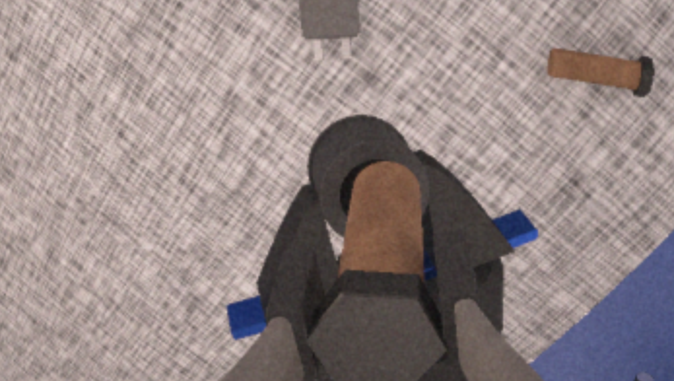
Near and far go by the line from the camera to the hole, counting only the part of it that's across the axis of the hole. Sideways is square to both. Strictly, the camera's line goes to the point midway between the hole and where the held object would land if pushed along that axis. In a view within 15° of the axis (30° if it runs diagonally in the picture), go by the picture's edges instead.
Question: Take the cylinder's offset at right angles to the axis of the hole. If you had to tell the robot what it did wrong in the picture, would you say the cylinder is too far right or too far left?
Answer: I'd say it's too far right.
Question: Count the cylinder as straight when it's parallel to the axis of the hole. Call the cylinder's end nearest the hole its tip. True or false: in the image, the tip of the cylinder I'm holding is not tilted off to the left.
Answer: True
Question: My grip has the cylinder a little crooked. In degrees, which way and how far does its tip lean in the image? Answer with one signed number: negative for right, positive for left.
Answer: -14.6°
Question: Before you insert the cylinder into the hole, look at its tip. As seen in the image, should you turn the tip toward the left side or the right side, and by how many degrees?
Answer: The left side, 14.6 degrees
